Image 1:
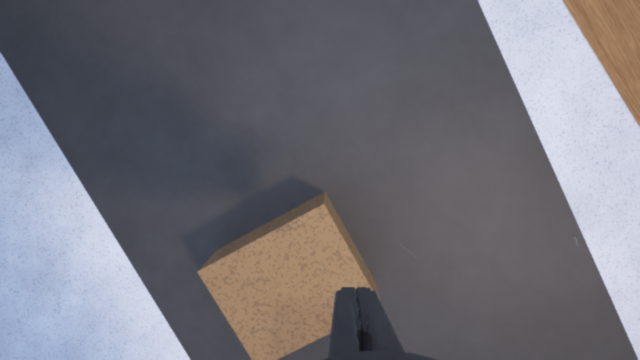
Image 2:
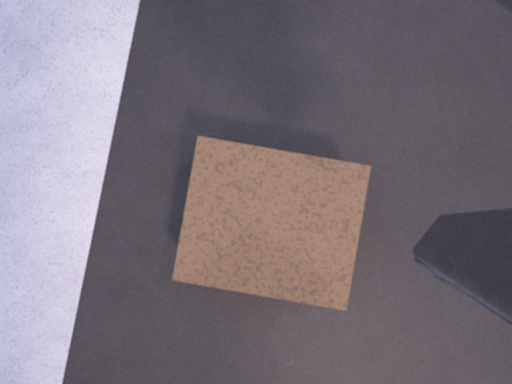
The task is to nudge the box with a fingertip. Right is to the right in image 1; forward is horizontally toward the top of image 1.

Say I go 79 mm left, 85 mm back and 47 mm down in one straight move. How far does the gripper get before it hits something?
All the way
